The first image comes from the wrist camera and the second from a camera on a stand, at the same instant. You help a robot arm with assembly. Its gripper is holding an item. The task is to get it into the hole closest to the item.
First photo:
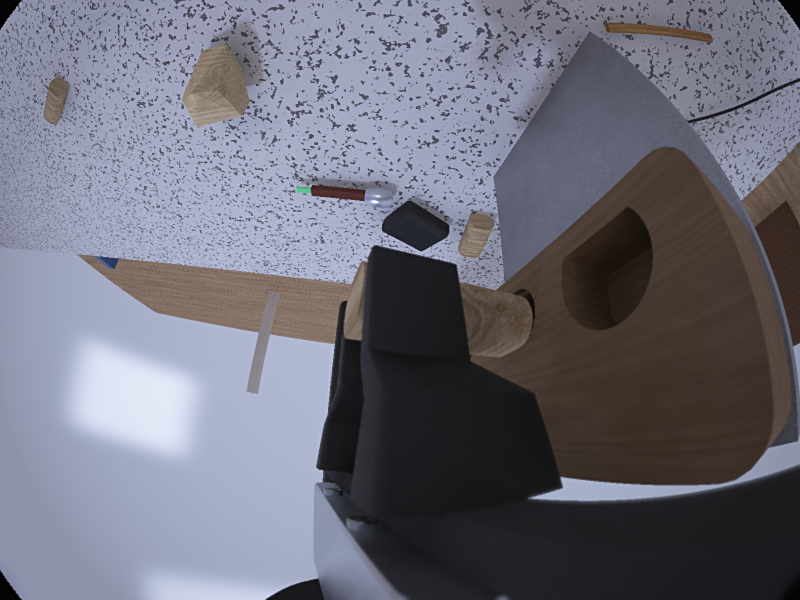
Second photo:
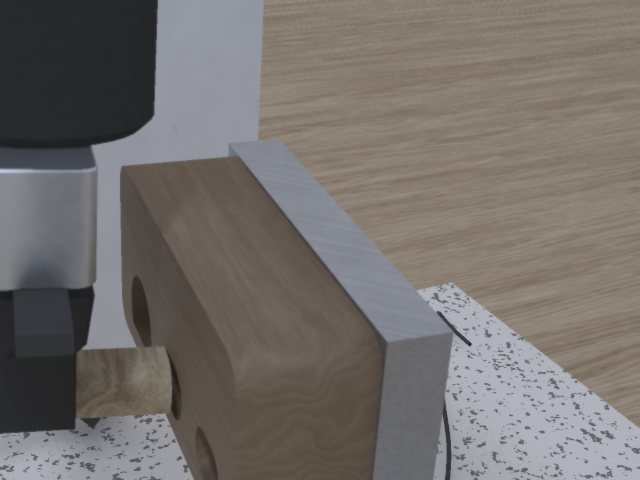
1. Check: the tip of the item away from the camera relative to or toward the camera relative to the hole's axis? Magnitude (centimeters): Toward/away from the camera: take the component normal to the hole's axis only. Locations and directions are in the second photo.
Toward, 0.14 cm

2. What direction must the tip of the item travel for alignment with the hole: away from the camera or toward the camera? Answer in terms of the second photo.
Away

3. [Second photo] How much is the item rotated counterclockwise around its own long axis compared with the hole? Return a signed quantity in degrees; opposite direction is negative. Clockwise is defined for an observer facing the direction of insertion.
6

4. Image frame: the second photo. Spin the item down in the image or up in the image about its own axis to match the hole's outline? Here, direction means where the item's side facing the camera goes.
Down

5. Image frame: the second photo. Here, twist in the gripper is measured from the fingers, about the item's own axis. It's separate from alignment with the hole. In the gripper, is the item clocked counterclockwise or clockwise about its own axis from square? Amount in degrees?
0°

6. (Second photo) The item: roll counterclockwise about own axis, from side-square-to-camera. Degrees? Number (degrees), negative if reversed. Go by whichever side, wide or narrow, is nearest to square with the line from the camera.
-28

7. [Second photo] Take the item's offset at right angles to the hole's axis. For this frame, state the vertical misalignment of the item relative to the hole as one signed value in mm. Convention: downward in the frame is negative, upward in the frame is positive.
+1.4 mm

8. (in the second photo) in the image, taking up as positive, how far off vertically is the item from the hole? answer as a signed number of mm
+1.4 mm

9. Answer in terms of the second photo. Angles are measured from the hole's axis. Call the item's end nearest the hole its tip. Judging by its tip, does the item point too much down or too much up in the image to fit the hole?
down

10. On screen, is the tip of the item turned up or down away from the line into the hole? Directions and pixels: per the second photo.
down

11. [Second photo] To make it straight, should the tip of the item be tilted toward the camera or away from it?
The tip should be tilted 4° away from the camera.

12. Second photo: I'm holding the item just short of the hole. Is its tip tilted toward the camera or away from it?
Toward the camera.
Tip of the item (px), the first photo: [507, 327]
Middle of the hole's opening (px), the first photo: [511, 321]
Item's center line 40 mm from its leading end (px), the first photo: [378, 305]
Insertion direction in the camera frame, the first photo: [0.97, 0.18, 0.17]
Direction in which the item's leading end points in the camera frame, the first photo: [0.94, 0.17, 0.29]
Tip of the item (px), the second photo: [166, 379]
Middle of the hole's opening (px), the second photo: [170, 383]
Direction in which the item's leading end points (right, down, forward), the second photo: [0.96, -0.01, 0.28]
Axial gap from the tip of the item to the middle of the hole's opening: 0.14 cm
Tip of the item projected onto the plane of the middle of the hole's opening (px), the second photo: [170, 378]
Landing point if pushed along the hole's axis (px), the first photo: [511, 327]

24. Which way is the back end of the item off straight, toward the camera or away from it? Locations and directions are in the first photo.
Toward the camera, by 7°.

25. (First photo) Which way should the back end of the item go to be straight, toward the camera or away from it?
Away from the camera, by 7°.
